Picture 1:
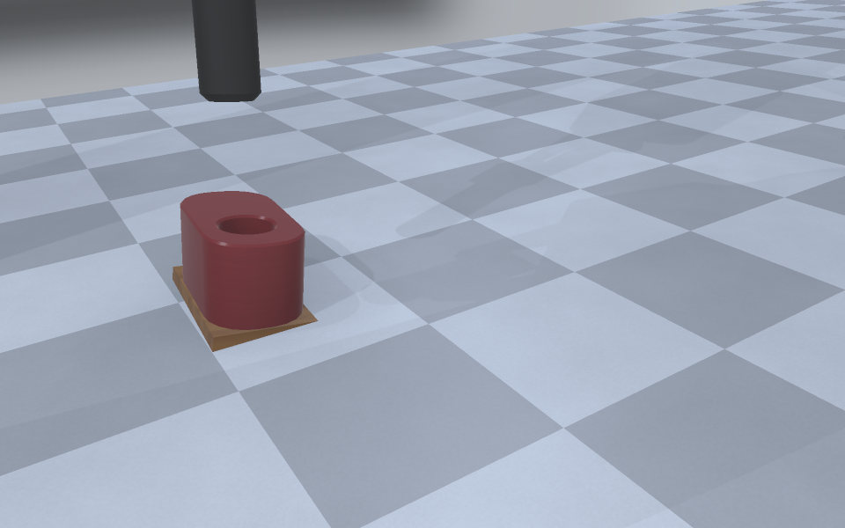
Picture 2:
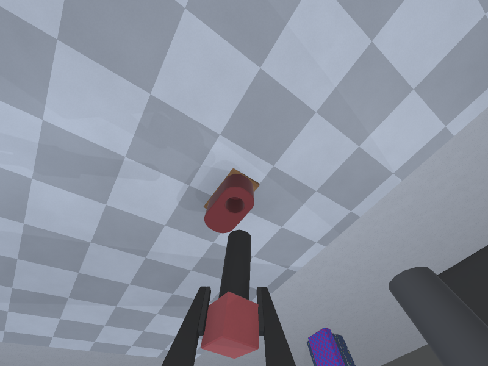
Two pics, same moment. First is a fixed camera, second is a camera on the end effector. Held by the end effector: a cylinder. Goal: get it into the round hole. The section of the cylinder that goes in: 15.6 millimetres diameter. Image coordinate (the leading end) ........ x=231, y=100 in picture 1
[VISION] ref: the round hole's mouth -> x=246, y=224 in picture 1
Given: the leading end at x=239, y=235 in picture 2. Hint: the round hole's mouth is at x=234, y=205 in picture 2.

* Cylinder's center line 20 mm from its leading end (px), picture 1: x=225, y=19
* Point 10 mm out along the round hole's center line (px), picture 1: x=246, y=190
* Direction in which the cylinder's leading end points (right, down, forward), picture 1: [0.00, 0.96, 0.28]
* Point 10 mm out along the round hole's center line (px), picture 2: x=234, y=212
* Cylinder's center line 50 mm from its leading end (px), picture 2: x=232, y=318
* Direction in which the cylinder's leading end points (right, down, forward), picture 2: [0.06, -0.56, 0.83]
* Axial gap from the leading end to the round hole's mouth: 35 mm
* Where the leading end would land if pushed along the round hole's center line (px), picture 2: x=241, y=206
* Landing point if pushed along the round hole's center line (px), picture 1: x=232, y=228
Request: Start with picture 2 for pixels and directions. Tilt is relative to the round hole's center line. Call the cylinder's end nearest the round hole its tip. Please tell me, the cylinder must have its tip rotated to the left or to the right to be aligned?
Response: To the left.
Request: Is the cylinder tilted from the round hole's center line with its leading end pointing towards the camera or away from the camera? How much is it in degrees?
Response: Towards, 7°
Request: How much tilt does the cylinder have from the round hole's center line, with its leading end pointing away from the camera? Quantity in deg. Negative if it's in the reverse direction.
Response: -7
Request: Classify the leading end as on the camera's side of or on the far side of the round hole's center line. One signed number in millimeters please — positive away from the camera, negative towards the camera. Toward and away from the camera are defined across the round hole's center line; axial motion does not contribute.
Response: 1
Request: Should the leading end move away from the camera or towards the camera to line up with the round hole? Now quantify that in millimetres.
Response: Towards, 1 mm
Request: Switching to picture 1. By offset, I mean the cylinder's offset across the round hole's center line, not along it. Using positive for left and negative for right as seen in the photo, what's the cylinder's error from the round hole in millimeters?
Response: +4 mm
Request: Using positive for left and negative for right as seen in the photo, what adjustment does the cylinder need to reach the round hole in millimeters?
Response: -4 mm
